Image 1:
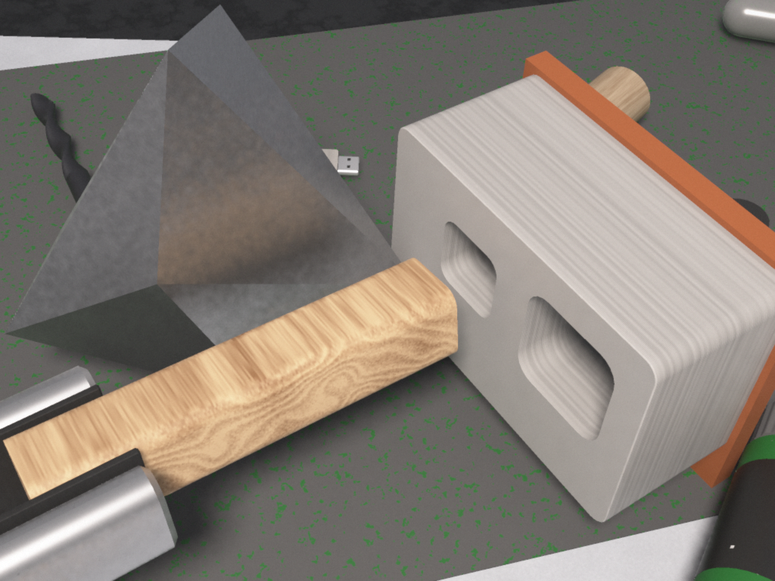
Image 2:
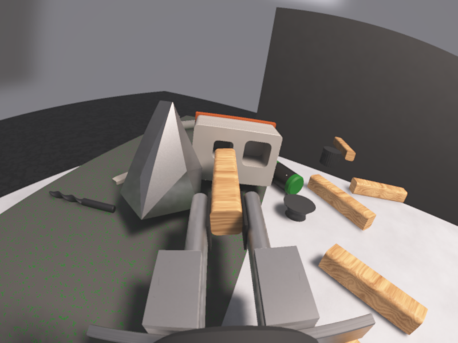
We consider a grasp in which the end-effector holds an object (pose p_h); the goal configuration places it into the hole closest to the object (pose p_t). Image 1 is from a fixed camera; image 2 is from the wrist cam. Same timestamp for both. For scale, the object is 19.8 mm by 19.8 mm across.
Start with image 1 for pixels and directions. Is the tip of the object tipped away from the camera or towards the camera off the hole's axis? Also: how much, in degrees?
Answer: 2° towards
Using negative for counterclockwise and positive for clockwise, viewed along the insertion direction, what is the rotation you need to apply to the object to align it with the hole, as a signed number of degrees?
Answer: +10°
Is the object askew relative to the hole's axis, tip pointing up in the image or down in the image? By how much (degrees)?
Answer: 1° down
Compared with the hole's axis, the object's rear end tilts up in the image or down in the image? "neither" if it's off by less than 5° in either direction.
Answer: neither
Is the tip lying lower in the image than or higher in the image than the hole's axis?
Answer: Lower
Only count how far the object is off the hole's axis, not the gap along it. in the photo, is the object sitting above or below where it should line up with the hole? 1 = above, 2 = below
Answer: 2
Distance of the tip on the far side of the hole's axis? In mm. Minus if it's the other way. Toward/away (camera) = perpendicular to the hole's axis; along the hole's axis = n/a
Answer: 1.5
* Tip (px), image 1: (433, 305)
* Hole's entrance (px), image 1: (467, 270)
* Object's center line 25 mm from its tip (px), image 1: (343, 347)
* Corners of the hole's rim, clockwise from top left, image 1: (446, 214), (498, 267), (488, 324), (439, 272)
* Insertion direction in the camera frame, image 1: [0.83, -0.39, 0.40]
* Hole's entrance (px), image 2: (222, 150)
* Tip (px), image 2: (225, 158)
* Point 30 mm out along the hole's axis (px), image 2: (223, 162)
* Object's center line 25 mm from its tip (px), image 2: (225, 169)
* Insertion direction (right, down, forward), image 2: [-0.07, -0.45, 0.89]
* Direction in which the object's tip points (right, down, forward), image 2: [-0.04, -0.46, 0.89]
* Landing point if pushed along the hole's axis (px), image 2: (224, 153)
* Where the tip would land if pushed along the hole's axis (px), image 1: (472, 286)
